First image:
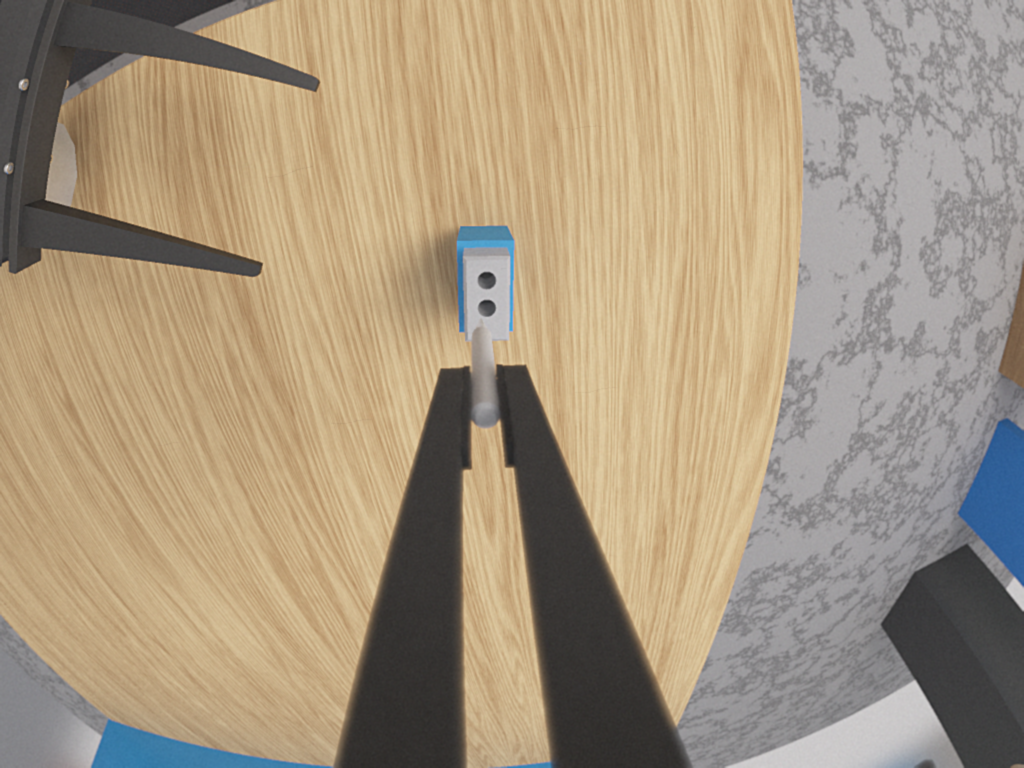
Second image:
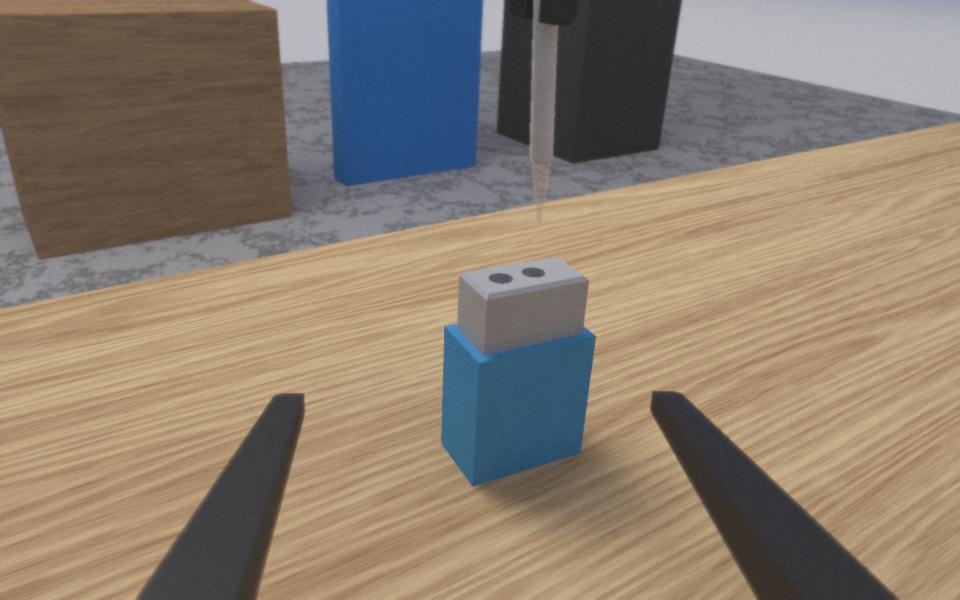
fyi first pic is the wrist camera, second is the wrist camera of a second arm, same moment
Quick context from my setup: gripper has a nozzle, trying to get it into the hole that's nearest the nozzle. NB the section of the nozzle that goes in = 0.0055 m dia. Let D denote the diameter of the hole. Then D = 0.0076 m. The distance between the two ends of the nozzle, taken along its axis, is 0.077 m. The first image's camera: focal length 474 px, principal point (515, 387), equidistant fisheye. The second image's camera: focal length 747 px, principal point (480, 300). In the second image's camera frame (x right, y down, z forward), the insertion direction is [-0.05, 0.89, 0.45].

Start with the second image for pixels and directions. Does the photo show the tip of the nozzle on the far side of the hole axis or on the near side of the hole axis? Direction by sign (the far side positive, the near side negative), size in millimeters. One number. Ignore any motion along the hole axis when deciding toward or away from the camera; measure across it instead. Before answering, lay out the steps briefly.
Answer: The second image: tip at (539, 222), hole at (533, 272)
The first image: tip at (480, 319), hole at (486, 308)
Let g be the gap along the axis, d the offset away from the second image's camera, and s the offset to the right in the second image
s ≈ 0.4 mm
In the second image it looks 14.8 mm out along the axis: 0.91 g + 0.41 d = 14.8
In the first image it looks -2.6 mm across the axis (right is positive): 0.8 d - 0.6 s = -2.6
Solving: g = 17.6 mm, d = -3.0 mm
So: -3.0
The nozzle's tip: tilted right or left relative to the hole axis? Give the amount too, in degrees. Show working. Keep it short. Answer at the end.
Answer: Tip at (539, 222)
50 mm back along its center line: (544, 46)
If it were straight, that would be at (554, 46)
The difference has a component of 9.7 px left
At about 3.79 px/mm, that's 9.7 / 3.79 = 2.6 mm
Its rear end leans asin(2.6 / 50) = 3° that way, so its tip points right
So: 3 degrees right
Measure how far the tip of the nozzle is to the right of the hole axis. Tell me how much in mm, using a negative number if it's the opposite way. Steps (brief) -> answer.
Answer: Tip at (539, 222), hole at (533, 272)
Gap along the axis ≈ 17.6 mm
Pushed straight in, it lands at (534, 276)
Its miss has a component of 1.4 px right
Scale that way ≈ 3.25 px/mm
Offset = 1.4 / 3.25 = 0.4 mm
So: 0.4
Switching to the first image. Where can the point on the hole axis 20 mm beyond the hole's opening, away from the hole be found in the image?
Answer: (488, 325)
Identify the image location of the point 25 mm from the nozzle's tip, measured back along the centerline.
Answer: (481, 341)
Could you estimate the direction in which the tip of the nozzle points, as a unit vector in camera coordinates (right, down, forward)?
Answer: [-0.08, -0.40, 0.91]
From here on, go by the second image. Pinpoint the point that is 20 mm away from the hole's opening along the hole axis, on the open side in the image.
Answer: (538, 211)
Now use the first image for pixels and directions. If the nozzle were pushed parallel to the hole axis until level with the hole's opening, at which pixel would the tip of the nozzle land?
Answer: (480, 305)
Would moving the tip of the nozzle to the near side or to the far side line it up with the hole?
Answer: Far side
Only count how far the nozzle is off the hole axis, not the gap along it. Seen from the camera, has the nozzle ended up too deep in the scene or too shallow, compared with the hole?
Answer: Too shallow
